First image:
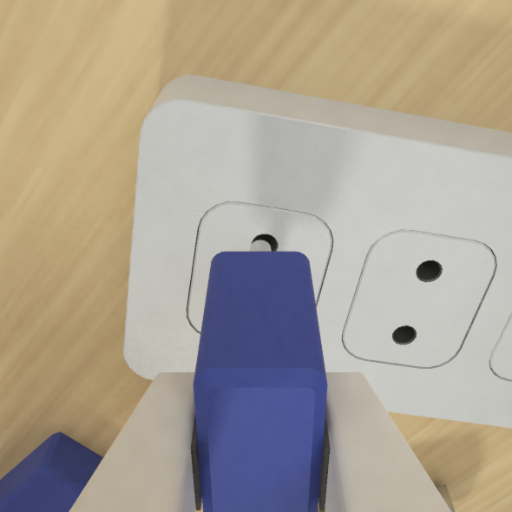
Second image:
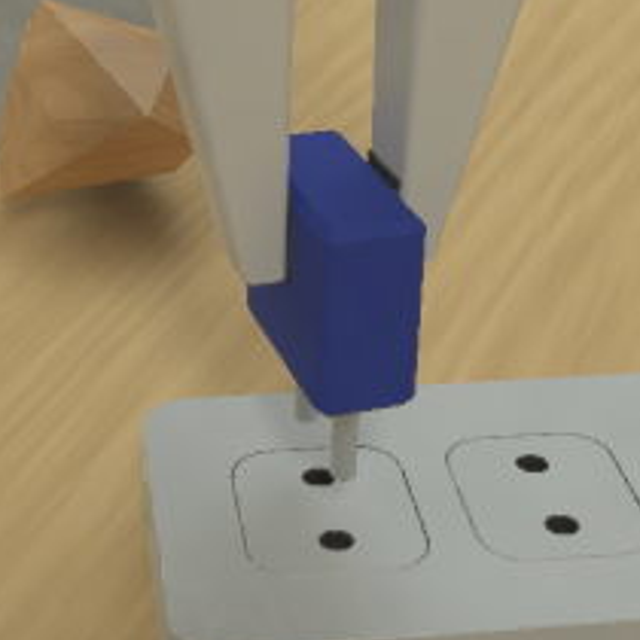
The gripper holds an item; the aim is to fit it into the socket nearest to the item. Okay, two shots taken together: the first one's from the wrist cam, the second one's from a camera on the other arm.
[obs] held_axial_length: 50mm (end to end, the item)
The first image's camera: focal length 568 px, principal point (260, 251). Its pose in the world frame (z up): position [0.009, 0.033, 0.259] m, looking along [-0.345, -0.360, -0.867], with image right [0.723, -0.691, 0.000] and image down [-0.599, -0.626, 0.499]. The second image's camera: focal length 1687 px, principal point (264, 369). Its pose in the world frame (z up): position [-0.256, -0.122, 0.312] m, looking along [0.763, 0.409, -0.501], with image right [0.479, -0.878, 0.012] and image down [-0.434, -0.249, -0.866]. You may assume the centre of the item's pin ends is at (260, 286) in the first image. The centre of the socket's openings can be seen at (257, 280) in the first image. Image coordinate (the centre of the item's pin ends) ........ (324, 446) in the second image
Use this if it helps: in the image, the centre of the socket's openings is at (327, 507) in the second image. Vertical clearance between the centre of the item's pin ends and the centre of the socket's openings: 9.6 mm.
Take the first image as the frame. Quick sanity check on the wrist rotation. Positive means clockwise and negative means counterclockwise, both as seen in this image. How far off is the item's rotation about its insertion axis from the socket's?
-10°
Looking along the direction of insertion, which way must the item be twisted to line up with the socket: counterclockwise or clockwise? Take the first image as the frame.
clockwise
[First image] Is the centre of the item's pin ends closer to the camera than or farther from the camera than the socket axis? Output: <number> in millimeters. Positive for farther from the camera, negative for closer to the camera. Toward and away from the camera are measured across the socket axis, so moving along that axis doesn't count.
-4.6
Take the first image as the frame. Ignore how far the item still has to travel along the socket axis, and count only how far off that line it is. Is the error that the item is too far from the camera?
No
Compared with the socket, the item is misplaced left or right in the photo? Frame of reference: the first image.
Right
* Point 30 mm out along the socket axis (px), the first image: (256, 366)
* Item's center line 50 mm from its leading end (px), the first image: (260, 485)
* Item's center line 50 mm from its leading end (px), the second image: (333, 176)
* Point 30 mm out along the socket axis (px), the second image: (333, 355)
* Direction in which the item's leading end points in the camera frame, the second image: [-0.01, 0.87, 0.50]
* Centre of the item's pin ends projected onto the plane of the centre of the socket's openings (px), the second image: (322, 492)
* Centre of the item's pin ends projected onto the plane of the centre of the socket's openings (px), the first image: (260, 263)
